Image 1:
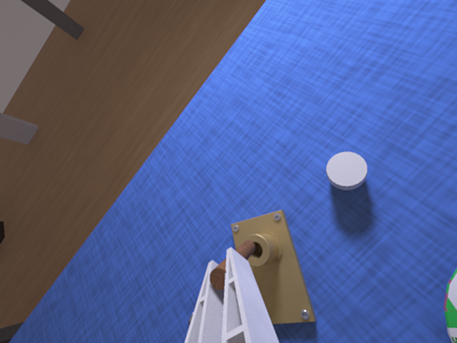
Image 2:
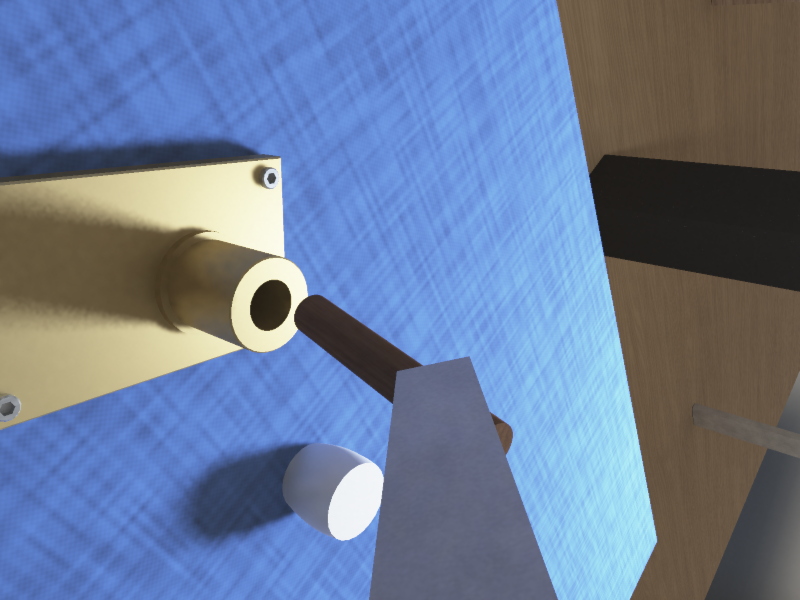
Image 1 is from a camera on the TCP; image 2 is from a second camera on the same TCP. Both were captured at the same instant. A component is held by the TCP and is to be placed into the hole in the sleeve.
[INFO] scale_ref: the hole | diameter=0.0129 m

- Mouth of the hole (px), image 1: (254, 250)
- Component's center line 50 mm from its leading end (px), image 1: (226, 270)
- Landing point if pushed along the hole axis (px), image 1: (254, 246)
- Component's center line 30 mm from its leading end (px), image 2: (387, 369)
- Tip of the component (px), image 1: (248, 246)
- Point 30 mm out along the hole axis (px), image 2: (360, 335)

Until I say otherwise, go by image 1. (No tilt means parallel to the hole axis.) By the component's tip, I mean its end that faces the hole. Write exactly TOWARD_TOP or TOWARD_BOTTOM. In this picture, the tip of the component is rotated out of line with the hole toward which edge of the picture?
TOWARD_TOP
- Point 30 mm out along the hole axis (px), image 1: (238, 253)
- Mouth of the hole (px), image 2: (271, 305)
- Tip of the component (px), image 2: (312, 313)

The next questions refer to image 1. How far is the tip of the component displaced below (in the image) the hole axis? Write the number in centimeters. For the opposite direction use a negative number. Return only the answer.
-0.32

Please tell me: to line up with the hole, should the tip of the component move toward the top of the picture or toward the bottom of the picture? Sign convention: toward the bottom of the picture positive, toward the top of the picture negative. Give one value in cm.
0.32
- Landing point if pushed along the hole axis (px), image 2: (281, 303)

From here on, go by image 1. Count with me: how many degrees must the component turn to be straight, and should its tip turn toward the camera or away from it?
8 degrees, toward the camera.

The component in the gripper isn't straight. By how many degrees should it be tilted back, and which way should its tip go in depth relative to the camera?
8°, tip toward the camera

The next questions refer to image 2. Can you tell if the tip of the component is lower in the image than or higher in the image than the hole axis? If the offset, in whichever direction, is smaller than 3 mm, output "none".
none

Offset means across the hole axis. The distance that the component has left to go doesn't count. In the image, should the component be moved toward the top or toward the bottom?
Bottom

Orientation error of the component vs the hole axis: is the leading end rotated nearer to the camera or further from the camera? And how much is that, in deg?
Further, 7 degrees

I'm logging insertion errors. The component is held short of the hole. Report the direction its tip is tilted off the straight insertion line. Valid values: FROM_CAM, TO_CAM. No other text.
FROM_CAM
